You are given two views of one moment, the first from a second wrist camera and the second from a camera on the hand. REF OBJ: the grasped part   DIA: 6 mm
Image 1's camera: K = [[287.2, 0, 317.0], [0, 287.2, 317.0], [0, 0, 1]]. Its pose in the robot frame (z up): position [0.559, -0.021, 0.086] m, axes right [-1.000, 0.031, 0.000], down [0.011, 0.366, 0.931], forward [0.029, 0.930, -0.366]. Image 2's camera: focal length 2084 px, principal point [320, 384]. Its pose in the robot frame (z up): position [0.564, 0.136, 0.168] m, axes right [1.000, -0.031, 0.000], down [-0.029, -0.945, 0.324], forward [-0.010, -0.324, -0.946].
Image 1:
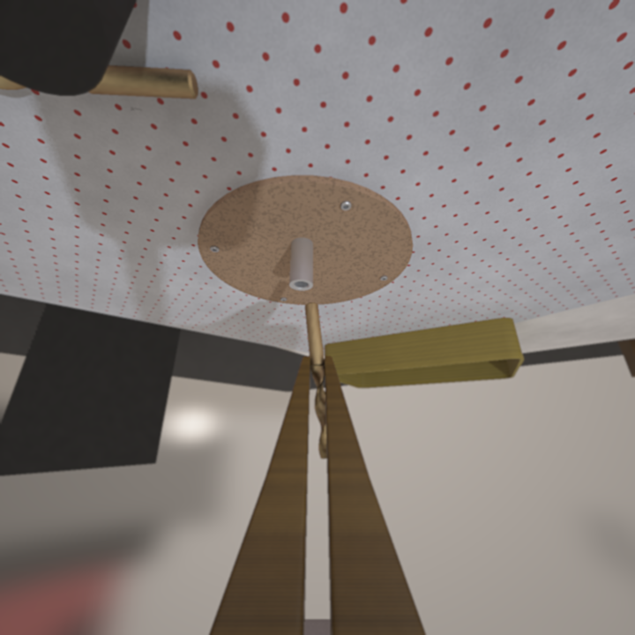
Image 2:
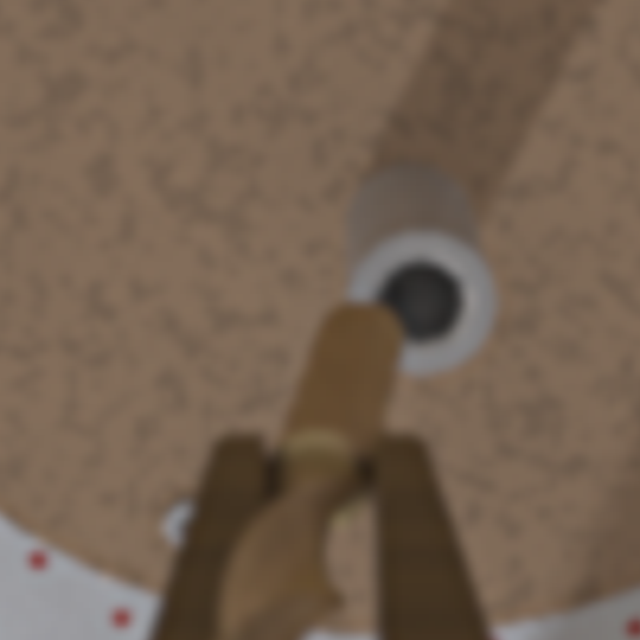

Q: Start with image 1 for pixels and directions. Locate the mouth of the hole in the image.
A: [301, 285]

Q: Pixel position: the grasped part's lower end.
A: [311, 304]

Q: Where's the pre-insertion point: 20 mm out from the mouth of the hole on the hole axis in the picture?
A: [300, 327]

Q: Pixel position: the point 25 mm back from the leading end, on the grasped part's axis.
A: [317, 361]

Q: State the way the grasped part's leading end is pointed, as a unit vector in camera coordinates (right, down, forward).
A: [-0.10, -0.93, 0.35]

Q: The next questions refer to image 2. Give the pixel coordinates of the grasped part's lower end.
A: [360, 339]

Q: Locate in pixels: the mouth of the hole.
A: [422, 304]

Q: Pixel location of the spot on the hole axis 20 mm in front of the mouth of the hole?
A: [436, 396]

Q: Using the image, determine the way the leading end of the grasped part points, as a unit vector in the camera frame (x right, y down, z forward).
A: [0.10, -0.31, 0.94]

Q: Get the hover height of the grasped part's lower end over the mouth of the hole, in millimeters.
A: 9

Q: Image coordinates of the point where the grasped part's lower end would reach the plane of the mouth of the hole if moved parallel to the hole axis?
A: [358, 299]

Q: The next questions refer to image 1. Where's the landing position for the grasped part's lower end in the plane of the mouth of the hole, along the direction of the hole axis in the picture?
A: [311, 285]

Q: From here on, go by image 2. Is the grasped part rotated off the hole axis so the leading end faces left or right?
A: right

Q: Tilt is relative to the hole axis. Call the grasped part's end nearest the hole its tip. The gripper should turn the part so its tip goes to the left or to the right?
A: So the tip goes to the left.

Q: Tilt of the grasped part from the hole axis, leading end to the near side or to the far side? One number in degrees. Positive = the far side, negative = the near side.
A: 1

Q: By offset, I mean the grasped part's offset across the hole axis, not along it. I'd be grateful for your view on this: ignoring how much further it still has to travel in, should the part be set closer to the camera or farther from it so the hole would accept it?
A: farther

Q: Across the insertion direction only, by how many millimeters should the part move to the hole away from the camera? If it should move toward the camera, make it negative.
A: +1 mm
